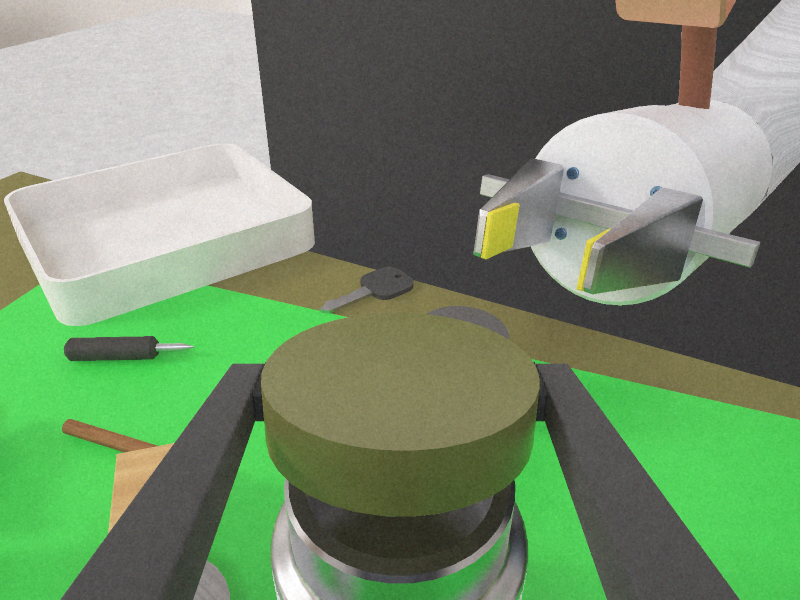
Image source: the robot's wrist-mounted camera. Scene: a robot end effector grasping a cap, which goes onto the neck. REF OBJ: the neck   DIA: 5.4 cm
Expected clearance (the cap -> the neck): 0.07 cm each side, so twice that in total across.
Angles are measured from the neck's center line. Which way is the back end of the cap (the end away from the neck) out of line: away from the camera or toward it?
Away from the camera
